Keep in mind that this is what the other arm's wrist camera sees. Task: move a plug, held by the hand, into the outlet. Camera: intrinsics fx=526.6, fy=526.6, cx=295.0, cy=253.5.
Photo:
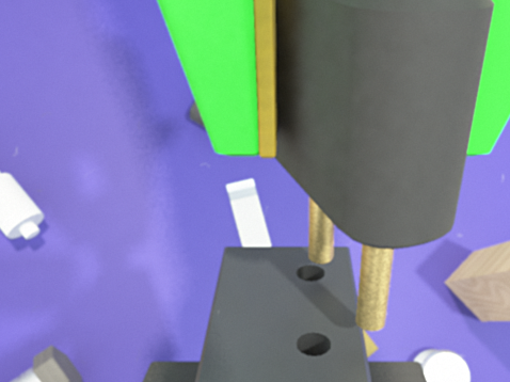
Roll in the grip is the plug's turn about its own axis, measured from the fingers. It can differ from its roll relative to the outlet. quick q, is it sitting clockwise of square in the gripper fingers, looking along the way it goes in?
no

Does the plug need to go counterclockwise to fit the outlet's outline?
No

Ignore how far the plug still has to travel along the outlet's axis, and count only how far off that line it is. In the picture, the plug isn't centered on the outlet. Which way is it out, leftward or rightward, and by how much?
Rightward, 5 mm

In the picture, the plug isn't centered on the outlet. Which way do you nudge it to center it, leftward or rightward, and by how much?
Leftward, 5 mm
